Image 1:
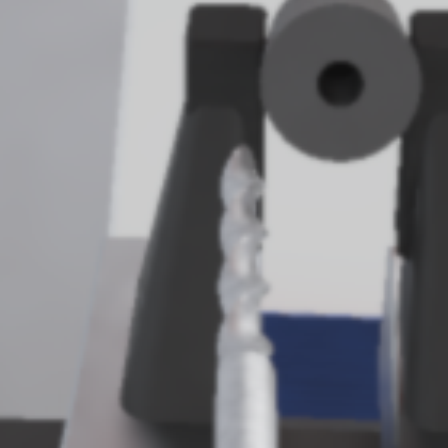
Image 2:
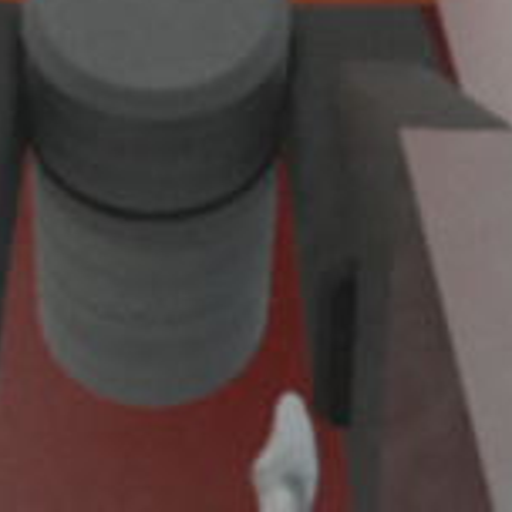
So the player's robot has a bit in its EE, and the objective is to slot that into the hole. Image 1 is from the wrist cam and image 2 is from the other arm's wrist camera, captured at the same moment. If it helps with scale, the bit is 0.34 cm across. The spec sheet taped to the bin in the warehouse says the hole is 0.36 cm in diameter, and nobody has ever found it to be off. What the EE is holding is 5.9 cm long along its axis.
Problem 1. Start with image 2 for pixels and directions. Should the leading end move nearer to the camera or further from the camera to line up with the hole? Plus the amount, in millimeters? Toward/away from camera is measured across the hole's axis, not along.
6.0 mm further

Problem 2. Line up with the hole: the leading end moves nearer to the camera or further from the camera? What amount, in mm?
6.0 mm further

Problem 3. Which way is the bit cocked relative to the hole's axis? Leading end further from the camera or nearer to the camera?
Further

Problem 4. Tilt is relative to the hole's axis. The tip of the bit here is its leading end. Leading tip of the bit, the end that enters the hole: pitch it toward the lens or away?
Toward the lens

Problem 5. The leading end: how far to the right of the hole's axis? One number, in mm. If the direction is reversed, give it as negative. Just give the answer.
7.5

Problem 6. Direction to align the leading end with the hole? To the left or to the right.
Left

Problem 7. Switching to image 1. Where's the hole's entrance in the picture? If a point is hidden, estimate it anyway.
(340, 84)

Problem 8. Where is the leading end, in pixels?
(244, 165)

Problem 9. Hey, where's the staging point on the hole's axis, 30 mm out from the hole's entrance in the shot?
(348, 161)

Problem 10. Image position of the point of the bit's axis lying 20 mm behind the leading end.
(245, 281)

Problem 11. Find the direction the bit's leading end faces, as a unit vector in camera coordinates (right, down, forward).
[-0.01, -0.42, 0.91]

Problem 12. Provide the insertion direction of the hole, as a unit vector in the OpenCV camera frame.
[0.03, -0.24, 0.97]

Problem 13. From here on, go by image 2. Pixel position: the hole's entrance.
(152, 301)

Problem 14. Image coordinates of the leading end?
(290, 419)

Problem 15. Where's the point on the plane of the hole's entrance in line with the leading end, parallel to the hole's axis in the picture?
(291, 415)

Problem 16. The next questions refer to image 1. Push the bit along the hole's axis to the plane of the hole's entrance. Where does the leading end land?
(244, 164)

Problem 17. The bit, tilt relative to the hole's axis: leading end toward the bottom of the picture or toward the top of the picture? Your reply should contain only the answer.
Up

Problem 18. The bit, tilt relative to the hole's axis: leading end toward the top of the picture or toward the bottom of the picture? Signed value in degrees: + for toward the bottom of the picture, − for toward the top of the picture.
-11
